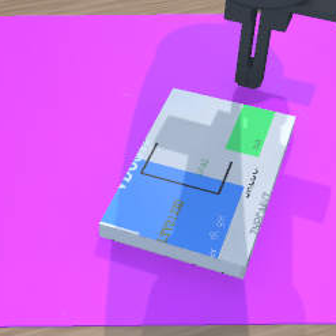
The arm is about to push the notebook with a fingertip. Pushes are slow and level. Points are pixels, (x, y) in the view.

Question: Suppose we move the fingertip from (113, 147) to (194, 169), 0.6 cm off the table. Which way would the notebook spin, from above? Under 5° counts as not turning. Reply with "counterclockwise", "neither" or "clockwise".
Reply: neither
